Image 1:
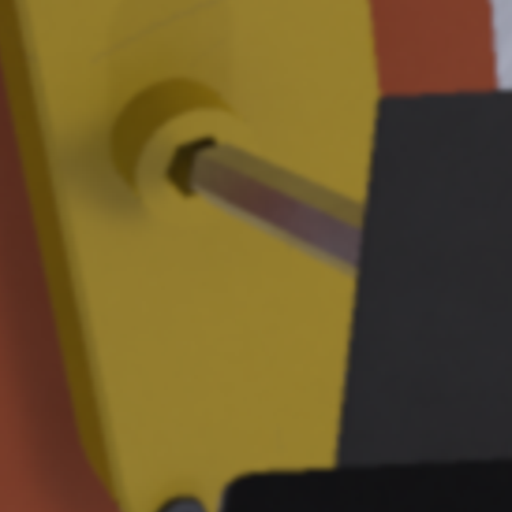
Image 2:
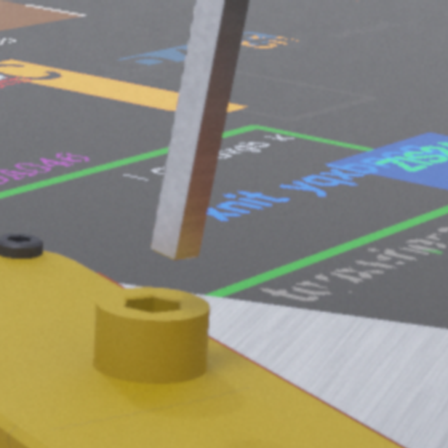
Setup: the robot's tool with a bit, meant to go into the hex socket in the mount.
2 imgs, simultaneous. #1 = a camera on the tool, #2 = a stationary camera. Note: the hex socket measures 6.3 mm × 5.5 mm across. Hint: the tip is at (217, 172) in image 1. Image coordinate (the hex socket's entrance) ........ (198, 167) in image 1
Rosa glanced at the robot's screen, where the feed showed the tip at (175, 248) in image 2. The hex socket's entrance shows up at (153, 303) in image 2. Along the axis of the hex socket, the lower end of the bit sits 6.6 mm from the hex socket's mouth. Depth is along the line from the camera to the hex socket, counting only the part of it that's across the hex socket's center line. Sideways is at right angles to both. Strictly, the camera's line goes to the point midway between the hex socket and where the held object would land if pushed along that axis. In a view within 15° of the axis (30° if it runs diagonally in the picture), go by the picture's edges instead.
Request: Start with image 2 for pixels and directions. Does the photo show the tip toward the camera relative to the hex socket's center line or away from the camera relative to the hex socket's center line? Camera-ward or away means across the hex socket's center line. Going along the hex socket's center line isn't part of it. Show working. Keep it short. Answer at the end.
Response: Image 2: tip at (175, 248), hex socket at (153, 303)
Image 1: tip at (217, 172), hex socket at (198, 167)
Let g be the gap along the axis, d the offset away from image 2's camera, and s the offset to the right in image 2
s ≈ 1.9 mm
In image 2 it looks 5.7 mm out along the axis: 0.96 g + 0.29 d = 5.7
In image 1 it looks 1.0 mm across the axis (right is positive): -0.84 d - 0.54 s = 1.0
Solving: g = 6.7 mm, d = -2.4 mm
Answer: Toward
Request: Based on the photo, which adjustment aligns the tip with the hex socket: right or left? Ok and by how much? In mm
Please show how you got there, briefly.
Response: Tip at (175, 248), hex socket at (153, 303)
Gap along the axis ≈ 6.6 mm
Pushed straight in, it lands at (171, 311)
Its miss has a component of 19.0 px right
Scale that way ≈ 9.9 px/mm
Offset = 19.0 / 9.9 = 1.9 mm
Answer: 1.9 mm left
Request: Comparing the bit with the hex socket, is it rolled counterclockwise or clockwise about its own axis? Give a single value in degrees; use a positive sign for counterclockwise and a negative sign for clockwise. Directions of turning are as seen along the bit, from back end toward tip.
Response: 0
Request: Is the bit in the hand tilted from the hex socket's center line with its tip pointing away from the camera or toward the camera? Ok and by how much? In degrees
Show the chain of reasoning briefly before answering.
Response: If it were straight, the bit would be seen about 75° from end-on
It's seen about 60° from end-on
Its back end leans 75 - 60 = 15° toward the camera, so its tip points away from the camera
Answer: 15 degrees away
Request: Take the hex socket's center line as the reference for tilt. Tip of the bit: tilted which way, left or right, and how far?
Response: 7° to the left
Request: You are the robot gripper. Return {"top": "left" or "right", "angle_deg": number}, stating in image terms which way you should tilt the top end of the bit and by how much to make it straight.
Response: {"top": "left", "angle_deg": 7}
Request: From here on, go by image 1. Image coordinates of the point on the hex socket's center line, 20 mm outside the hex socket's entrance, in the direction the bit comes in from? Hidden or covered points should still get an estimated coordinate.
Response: (289, 270)
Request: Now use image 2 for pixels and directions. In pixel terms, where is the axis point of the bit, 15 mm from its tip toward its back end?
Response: (200, 115)
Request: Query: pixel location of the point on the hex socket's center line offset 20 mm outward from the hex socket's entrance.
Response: (162, 110)
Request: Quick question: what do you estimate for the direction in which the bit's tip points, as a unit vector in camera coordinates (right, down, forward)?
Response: [-0.21, 0.82, 0.53]
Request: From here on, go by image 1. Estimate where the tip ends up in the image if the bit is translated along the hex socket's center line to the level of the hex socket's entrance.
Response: (188, 140)
